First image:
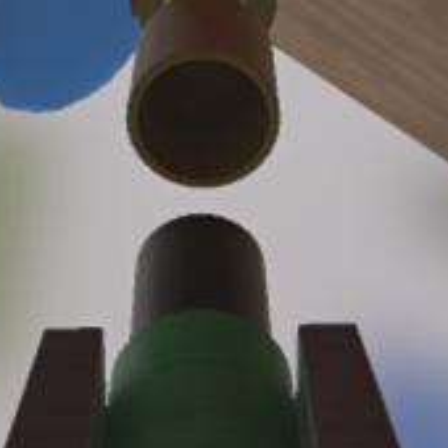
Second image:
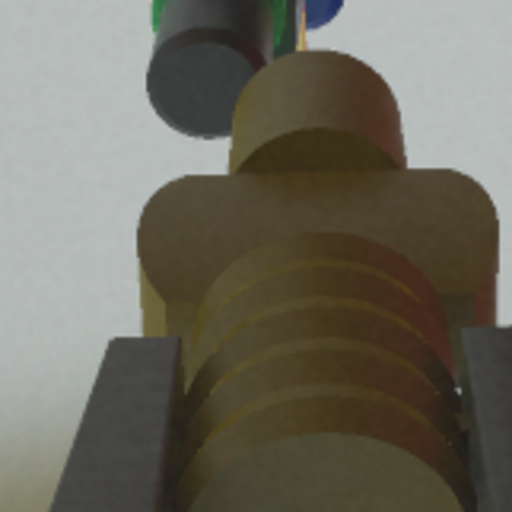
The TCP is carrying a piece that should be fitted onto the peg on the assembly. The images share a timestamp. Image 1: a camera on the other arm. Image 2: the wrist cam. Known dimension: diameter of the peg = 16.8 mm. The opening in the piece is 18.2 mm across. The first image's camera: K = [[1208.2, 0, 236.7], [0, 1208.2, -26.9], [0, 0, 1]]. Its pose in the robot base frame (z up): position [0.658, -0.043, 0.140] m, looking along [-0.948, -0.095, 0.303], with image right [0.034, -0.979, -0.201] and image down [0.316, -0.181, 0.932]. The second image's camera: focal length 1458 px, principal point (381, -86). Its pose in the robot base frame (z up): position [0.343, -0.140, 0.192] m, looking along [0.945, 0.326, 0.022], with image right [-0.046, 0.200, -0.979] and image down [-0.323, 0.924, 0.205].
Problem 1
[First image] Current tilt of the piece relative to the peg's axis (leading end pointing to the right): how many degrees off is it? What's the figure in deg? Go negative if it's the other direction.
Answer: -1
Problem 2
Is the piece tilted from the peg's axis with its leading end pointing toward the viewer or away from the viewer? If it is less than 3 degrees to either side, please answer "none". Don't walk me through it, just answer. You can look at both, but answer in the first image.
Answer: none
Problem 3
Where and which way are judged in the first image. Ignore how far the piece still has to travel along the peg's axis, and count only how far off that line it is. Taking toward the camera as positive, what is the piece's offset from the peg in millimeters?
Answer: 14.5 mm
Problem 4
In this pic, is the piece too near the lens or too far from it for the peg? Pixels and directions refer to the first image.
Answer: Too near
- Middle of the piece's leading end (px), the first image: (203, 120)
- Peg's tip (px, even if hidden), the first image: (200, 263)
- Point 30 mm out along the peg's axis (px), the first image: (199, 157)
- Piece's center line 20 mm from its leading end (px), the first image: (204, 63)
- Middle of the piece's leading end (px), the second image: (317, 125)
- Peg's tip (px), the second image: (207, 88)
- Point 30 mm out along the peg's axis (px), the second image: (191, 203)
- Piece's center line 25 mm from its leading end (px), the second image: (318, 227)
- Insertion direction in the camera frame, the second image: [-0.05, -0.32, 0.95]
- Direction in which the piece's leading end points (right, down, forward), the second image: [-0.05, -0.31, 0.95]
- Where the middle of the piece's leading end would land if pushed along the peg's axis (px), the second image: (316, 82)
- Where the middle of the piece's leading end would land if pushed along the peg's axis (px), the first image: (203, 163)
